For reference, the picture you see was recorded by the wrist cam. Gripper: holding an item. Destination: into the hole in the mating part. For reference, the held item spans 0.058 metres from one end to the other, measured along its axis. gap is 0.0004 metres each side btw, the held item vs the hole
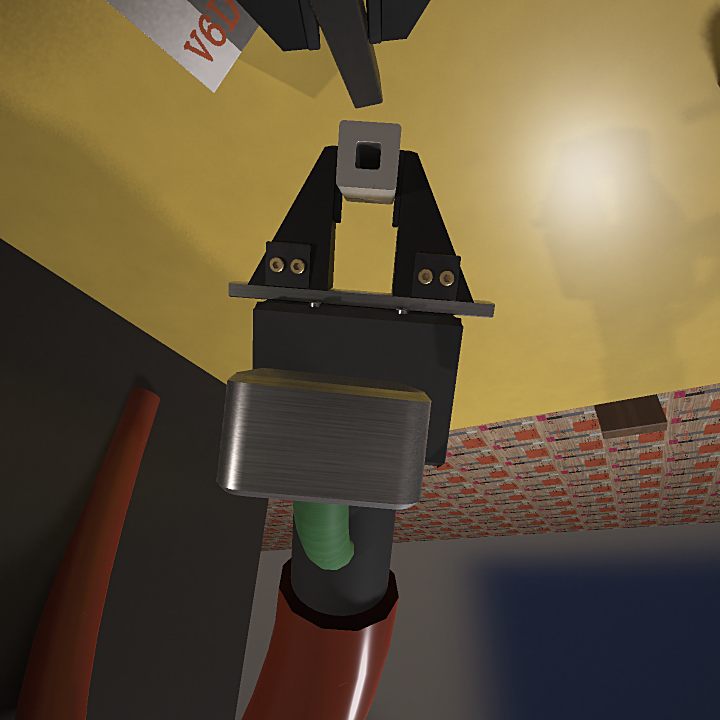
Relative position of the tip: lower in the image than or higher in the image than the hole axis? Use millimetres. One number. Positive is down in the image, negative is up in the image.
-7.8
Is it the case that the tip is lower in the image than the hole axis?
No
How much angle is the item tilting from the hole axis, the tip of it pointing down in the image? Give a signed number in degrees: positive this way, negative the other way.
0
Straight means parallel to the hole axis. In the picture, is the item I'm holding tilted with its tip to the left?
No
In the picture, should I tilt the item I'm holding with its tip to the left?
Yes
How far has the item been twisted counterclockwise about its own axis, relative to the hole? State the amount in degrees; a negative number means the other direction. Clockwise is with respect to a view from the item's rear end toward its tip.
13
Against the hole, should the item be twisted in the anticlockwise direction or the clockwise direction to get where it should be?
clockwise
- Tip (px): [366, 90]
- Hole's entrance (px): [368, 155]
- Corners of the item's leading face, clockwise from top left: [350, 77], [379, 70], [383, 102], [354, 109]
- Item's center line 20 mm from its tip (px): [354, 52]
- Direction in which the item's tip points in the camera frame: [0.14, -0.22, 0.97]
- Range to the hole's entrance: 15.8 cm
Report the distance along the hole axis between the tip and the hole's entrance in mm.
Unclear when looking along the axis: about 27 to 44 mm. A look from the side would help.
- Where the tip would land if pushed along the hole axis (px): [370, 129]
